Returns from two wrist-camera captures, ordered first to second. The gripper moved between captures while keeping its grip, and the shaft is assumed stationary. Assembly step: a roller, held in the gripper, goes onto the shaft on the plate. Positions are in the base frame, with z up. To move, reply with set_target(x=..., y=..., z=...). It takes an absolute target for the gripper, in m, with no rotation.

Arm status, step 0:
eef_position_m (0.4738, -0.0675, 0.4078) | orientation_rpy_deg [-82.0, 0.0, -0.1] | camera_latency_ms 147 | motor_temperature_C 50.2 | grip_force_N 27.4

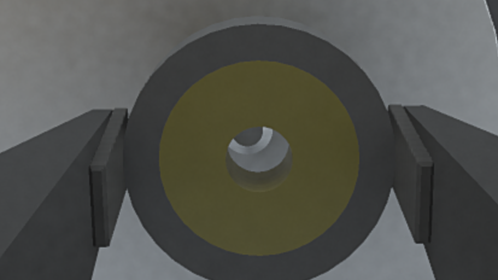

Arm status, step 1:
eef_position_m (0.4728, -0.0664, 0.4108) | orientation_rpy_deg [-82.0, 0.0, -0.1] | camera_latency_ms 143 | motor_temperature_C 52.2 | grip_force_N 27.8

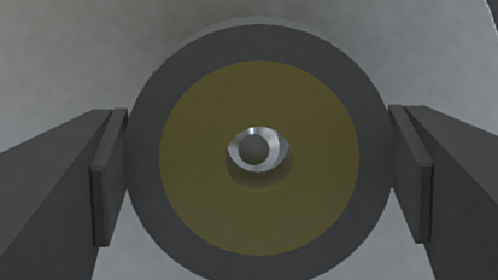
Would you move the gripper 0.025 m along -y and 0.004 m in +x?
set_target(x=0.4768, y=-0.0914, z=0.4108)

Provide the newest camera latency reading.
143 ms

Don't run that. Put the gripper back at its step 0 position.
set_target(x=0.4738, y=-0.0675, z=0.4078)
